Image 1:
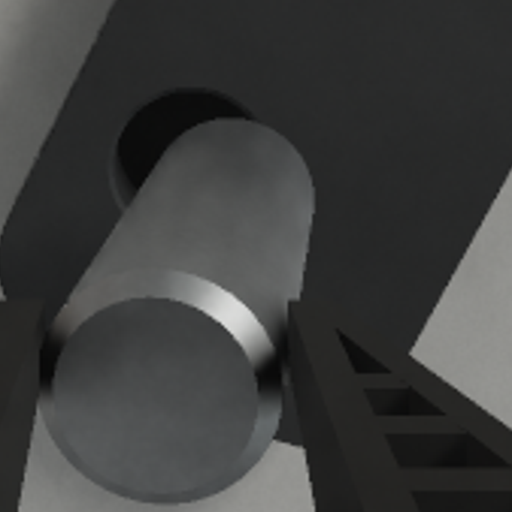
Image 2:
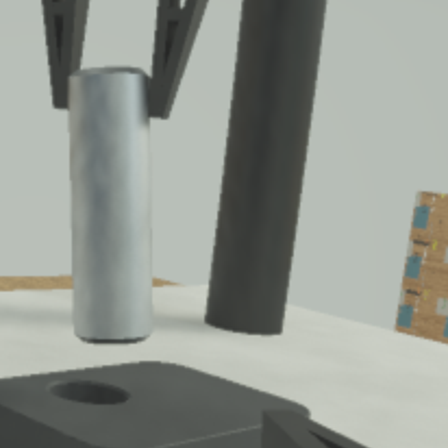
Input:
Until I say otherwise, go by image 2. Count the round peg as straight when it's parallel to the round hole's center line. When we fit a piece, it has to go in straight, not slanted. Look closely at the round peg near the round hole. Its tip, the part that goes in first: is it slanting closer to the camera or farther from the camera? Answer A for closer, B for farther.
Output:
A

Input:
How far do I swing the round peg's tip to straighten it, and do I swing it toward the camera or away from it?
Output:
2°, away from the camera

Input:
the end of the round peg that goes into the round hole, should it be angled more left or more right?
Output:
left

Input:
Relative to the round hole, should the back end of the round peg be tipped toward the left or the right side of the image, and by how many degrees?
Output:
Toward the right side, 8 degrees

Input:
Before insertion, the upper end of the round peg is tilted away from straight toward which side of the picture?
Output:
Left

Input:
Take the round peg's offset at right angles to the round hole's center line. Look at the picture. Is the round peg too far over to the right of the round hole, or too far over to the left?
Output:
right

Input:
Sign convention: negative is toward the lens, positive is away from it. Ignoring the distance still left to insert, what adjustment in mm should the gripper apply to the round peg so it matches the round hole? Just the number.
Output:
1.8

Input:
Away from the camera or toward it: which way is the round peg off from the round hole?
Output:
toward
